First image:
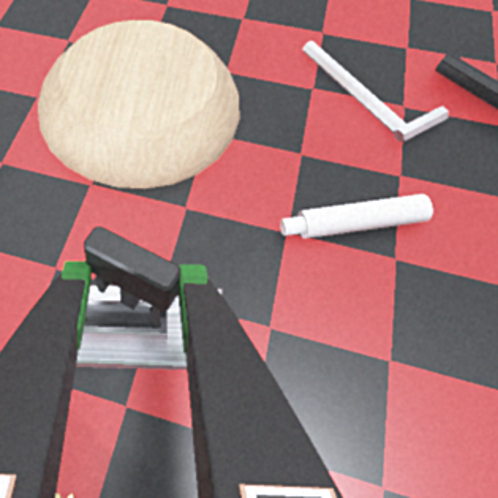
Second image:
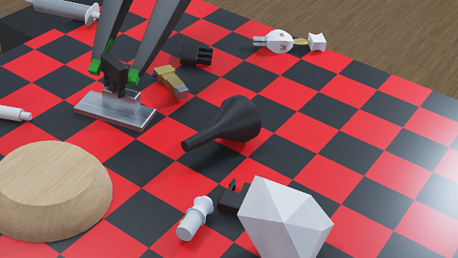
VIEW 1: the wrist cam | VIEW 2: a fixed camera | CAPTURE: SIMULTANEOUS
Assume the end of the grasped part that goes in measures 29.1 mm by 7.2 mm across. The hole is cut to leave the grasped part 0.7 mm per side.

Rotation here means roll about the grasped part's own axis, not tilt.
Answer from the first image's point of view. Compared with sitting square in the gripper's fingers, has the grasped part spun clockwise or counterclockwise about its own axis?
Clockwise
